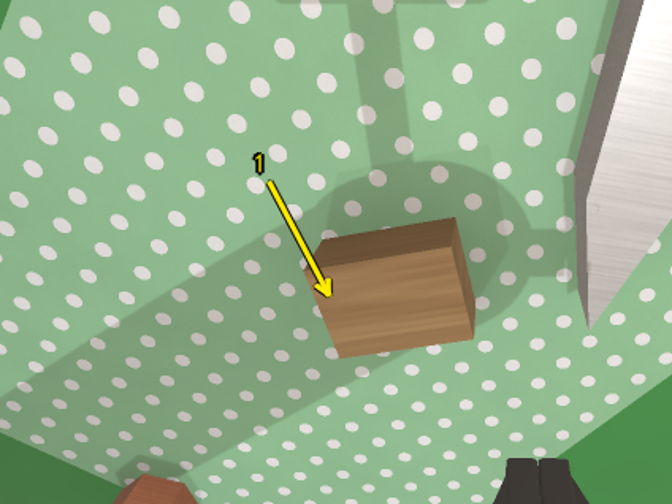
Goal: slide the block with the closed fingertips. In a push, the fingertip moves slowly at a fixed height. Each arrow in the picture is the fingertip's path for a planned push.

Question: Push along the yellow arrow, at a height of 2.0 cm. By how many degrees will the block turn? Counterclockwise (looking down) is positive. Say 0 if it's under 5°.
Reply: 28
